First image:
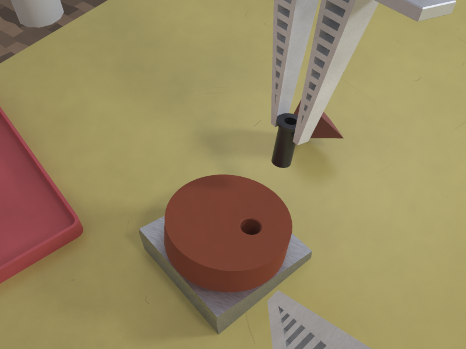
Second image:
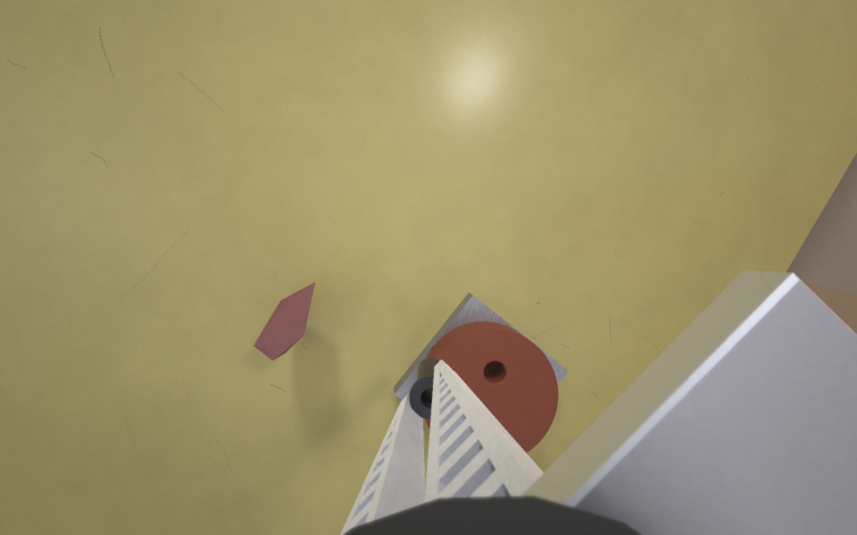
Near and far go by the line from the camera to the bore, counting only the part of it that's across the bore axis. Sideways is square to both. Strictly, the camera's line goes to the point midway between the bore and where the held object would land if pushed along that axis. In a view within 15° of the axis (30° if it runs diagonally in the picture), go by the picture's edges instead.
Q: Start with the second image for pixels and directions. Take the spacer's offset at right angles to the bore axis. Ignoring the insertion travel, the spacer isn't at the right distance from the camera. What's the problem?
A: It's too close to the camera.
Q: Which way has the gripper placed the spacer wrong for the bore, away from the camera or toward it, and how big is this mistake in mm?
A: Toward the camera, 25.5 mm.
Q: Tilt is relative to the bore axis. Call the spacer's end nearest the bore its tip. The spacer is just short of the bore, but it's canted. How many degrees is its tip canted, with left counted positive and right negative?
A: -3°
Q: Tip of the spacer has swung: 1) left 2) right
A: 2
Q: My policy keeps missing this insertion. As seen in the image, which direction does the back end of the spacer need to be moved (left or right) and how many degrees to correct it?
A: Right, 3 degrees
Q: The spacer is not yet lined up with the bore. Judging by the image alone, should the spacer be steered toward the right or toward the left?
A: Toward the right
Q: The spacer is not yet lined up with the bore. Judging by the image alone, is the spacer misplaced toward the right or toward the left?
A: Toward the left
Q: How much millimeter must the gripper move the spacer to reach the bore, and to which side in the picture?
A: 31.5 mm to the right
